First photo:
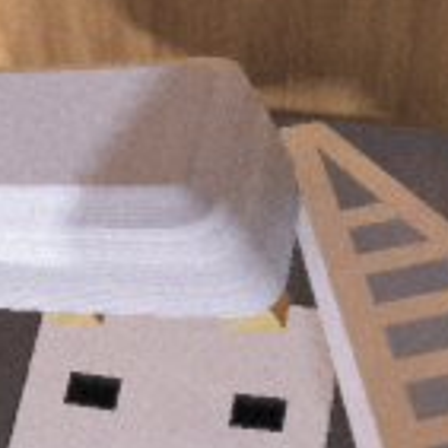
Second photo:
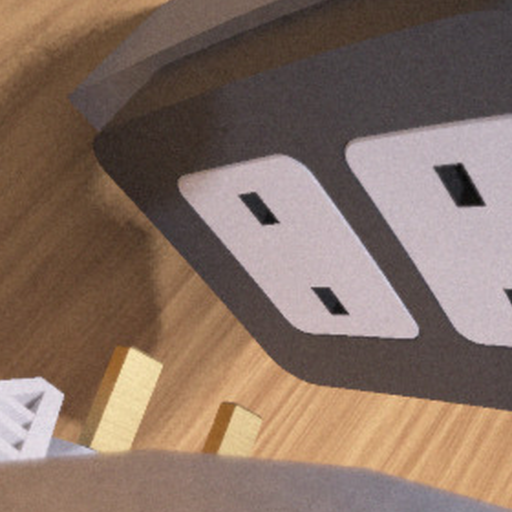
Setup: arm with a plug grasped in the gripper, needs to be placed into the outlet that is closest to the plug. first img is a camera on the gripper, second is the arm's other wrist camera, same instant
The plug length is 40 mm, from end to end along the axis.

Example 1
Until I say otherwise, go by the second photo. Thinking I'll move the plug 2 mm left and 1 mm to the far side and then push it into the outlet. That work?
Not yet. That move goes the wrong way. Tilt the plug's tail end 13.7° left and 8.8° to the near side, pivoting on its leading end. Move the plug 2 mm right and 1 mm to the far side. Then slide it straight in.
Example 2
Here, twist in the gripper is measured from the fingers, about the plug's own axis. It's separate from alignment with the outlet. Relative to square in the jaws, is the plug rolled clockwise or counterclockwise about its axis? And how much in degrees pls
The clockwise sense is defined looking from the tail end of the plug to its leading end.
20.4° clockwise
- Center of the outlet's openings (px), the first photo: [174, 402]
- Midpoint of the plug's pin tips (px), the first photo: [170, 314]
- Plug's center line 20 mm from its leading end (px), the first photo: [101, 230]
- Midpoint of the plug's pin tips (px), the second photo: [194, 381]
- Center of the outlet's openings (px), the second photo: [296, 256]
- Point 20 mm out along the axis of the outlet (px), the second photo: [233, 344]
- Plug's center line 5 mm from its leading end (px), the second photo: [182, 411]
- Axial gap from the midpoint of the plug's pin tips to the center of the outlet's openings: 29 mm
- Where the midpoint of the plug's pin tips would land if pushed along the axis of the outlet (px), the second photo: [290, 249]
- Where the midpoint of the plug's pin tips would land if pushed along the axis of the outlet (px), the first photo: [188, 403]
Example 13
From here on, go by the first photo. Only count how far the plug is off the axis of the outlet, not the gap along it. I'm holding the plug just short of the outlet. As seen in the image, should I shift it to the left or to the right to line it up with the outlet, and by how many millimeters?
To the left, 2 mm
